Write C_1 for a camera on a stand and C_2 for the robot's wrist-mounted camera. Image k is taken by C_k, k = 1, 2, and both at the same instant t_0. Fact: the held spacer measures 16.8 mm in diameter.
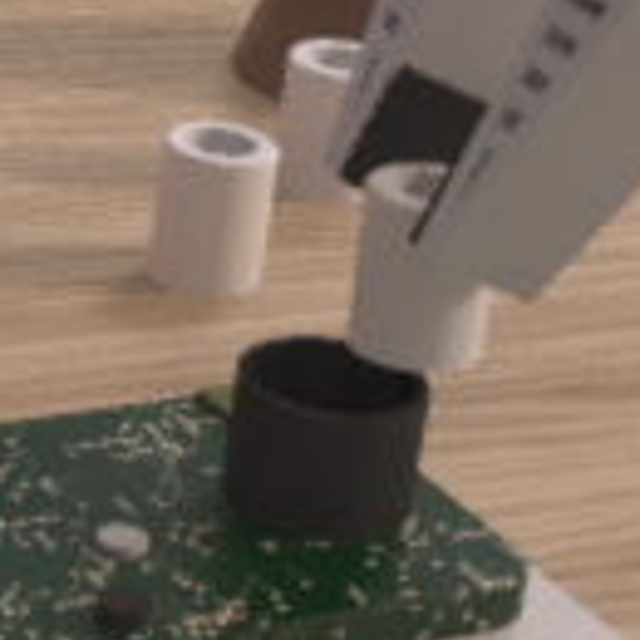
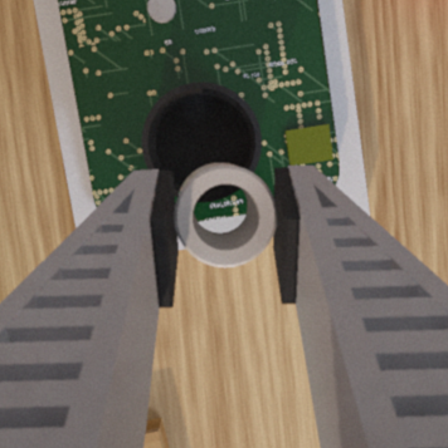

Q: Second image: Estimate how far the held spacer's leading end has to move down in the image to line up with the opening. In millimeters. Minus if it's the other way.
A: -12.3

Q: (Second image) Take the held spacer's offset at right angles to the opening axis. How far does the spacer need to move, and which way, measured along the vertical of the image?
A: 12.3 mm toward the top

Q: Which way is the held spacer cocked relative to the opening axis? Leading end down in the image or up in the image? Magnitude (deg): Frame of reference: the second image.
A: Down, 0.3 degrees

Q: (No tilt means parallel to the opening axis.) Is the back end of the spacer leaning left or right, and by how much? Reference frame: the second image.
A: Right, 2.3°

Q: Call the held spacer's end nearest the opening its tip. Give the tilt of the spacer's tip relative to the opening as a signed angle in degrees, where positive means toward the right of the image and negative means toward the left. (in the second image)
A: -2.3°

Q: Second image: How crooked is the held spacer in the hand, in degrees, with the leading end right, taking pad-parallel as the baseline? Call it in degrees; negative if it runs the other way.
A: -2.9
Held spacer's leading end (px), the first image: [413, 345]
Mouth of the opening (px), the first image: [334, 376]
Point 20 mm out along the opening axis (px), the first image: [357, 226]
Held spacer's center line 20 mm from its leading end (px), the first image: [434, 194]
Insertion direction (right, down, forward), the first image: [-0.11, 0.92, 0.36]
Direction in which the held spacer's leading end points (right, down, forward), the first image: [-0.09, 0.94, 0.33]
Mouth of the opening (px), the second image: [201, 143]
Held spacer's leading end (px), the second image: [220, 205]
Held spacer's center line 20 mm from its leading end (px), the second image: [225, 216]
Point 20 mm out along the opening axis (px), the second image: [198, 141]
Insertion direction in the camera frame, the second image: [-0.02, -0.11, 0.99]
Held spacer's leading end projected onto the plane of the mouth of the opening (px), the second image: [220, 204]
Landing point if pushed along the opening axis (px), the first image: [411, 358]

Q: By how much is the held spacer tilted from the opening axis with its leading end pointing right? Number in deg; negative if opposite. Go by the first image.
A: 1.4
